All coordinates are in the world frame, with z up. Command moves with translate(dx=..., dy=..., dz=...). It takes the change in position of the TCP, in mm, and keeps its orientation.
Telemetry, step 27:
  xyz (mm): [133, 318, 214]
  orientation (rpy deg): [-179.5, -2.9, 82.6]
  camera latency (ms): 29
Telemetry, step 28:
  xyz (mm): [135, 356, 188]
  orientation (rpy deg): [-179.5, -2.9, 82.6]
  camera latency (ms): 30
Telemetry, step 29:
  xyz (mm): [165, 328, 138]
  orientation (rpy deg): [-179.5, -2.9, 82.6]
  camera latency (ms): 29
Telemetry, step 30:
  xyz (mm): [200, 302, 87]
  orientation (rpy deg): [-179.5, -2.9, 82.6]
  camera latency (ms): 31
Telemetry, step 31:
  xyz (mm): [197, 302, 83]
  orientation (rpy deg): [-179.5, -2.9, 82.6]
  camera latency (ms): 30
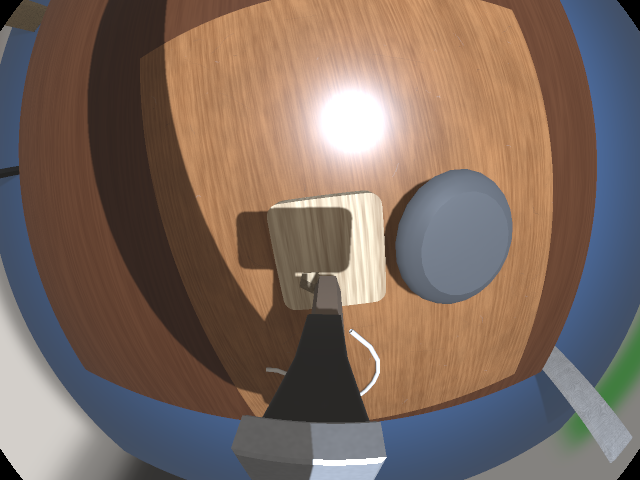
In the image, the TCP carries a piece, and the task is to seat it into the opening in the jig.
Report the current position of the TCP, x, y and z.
[197, 302, 83]

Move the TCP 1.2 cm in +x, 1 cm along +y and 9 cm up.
translate(dx=12, dy=10, dz=90)

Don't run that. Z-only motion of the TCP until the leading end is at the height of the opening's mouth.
translate(dx=0, dy=0, dz=-10)
